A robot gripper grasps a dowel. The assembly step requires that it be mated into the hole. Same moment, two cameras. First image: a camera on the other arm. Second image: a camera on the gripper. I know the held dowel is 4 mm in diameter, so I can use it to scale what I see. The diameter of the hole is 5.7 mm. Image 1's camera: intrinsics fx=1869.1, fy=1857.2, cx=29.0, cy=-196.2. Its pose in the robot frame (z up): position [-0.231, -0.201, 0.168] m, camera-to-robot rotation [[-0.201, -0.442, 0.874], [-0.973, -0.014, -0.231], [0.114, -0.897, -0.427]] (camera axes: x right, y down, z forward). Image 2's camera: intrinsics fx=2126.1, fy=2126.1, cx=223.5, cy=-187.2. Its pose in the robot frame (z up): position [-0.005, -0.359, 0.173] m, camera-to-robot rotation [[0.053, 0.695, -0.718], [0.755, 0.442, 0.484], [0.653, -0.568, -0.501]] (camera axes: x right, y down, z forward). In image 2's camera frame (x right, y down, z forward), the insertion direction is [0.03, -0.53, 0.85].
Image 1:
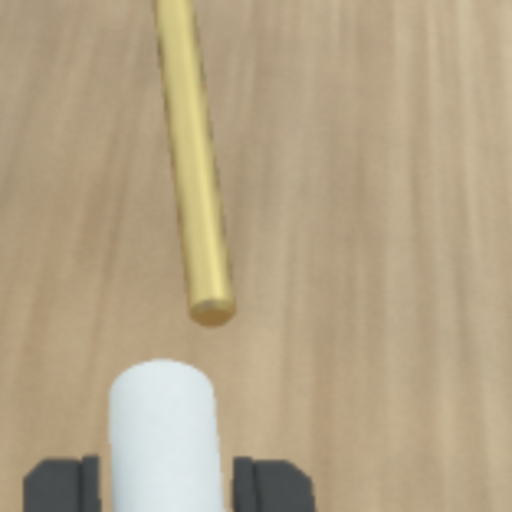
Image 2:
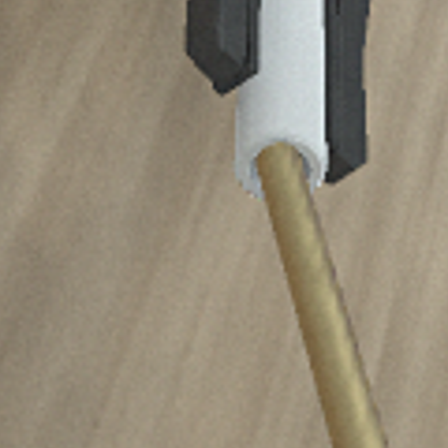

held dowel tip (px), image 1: (213, 318)
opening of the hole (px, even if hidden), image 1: (161, 392)
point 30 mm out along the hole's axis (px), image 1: (146, 142)
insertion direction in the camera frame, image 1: [-0.01, 0.52, -0.85]
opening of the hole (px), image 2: (279, 170)
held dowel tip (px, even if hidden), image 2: (277, 157)
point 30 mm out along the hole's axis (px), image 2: (276, 423)
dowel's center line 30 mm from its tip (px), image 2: (344, 390)
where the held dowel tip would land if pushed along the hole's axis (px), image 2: (277, 122)
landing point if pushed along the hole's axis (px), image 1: (217, 362)

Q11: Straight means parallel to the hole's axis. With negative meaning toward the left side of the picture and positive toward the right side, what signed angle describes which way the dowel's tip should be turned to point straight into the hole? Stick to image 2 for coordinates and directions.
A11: +10°

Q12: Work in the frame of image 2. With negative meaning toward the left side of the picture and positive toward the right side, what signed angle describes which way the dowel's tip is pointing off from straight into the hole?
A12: -10°

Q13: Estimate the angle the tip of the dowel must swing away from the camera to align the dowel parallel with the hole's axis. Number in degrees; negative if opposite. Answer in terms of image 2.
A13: -5

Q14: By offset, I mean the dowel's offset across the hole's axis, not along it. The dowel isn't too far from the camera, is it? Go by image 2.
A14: No, it isn't.

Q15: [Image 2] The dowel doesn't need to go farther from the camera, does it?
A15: Yes, it does.
